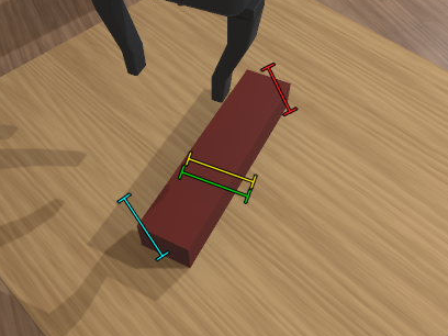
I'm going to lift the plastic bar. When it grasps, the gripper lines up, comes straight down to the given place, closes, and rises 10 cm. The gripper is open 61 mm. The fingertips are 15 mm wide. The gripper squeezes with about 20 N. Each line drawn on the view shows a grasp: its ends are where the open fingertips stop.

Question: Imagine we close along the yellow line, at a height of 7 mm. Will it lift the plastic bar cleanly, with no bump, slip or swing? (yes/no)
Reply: yes
